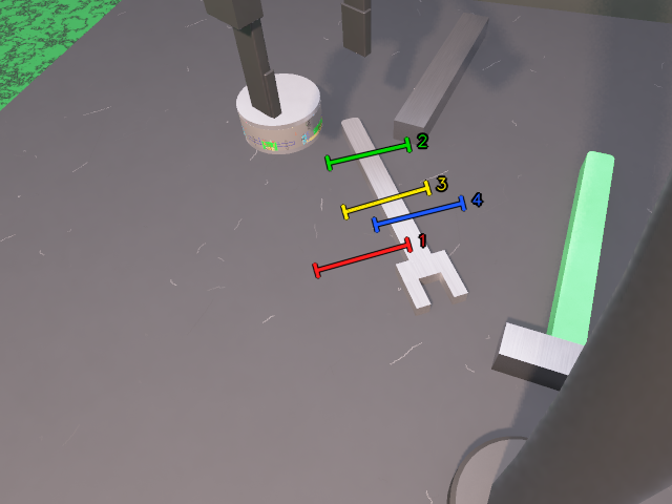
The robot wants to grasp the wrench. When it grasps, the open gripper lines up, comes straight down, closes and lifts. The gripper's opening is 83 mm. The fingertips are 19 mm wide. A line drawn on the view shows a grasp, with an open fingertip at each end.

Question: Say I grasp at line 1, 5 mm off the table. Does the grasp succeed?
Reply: No.
